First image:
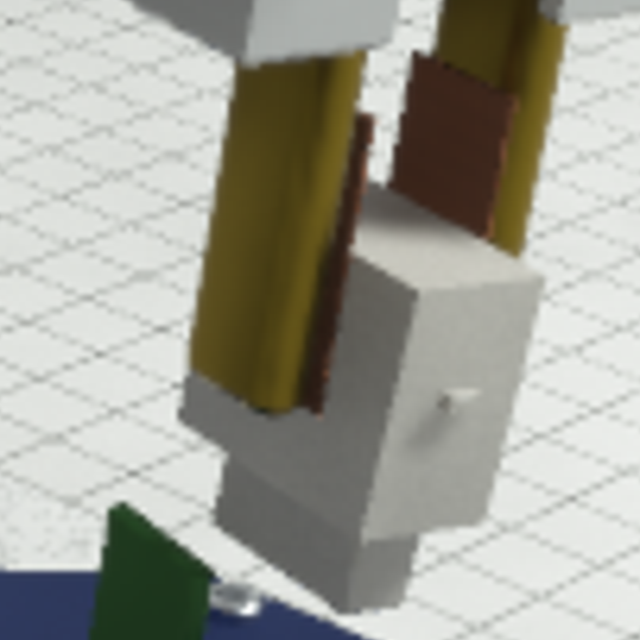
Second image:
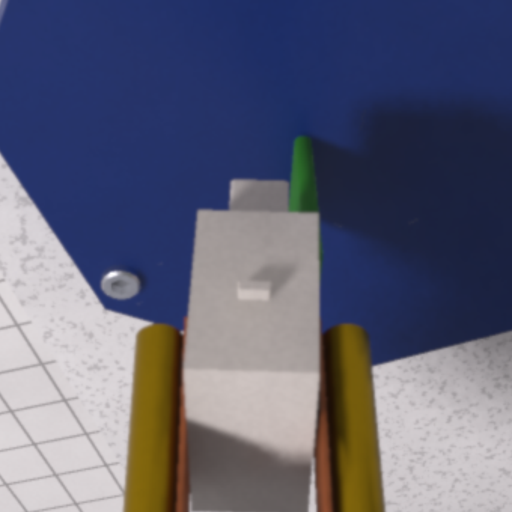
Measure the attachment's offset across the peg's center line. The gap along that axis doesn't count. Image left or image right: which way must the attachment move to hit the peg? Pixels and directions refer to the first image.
Image left

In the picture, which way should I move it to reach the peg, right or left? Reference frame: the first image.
left

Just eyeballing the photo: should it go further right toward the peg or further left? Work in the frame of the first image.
It should go further left.

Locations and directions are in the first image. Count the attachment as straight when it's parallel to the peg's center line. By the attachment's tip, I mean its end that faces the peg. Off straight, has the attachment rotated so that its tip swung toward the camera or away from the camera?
Toward the camera

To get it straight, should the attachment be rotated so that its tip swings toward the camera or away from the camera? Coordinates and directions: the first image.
Away from the camera

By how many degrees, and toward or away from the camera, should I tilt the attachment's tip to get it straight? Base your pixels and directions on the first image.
3 degrees, away from the camera.

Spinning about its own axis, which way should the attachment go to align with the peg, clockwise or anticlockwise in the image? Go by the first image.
It should go clockwise.

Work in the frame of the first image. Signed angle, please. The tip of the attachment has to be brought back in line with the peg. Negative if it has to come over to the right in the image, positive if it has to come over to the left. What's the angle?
-3°

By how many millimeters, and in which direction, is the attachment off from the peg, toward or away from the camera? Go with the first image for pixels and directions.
4.3 mm toward the camera

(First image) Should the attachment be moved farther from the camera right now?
Yes
